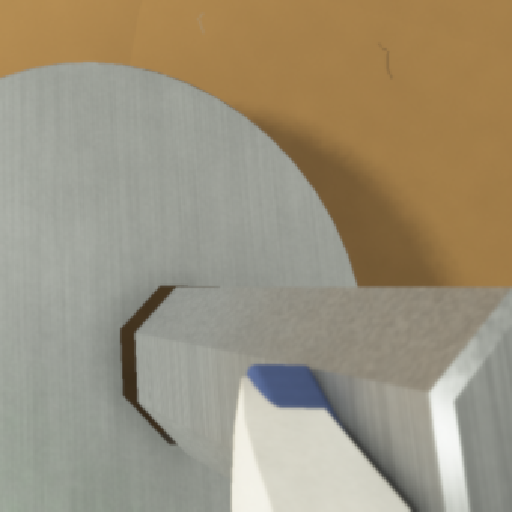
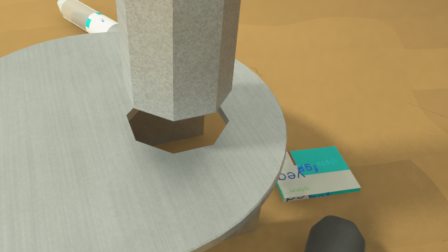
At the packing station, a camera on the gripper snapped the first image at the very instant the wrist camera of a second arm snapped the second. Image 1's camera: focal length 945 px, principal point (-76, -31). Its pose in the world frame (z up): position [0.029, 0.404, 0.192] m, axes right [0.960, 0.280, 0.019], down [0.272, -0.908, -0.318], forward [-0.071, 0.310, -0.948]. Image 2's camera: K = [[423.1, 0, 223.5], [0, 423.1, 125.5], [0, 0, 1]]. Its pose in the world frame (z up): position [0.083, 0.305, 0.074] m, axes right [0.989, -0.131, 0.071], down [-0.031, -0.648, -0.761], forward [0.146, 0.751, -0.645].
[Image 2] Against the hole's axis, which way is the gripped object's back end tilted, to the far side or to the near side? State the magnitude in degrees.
0 deg
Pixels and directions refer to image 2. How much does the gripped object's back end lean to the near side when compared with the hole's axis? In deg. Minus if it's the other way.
0
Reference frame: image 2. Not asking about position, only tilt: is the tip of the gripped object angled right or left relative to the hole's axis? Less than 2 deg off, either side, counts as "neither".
neither
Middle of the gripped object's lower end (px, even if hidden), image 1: (211, 368)
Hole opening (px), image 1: (195, 363)
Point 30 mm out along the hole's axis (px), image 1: (247, 377)
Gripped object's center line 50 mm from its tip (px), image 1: (323, 398)
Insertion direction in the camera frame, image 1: [-0.02, 0.32, 0.95]
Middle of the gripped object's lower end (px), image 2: (178, 90)
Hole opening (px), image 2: (178, 117)
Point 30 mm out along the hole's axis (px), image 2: (178, 28)
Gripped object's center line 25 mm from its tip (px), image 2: (178, 9)
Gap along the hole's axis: 1.0 cm
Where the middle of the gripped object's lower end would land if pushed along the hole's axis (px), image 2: (178, 118)
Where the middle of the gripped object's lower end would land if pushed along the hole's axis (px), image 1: (195, 363)
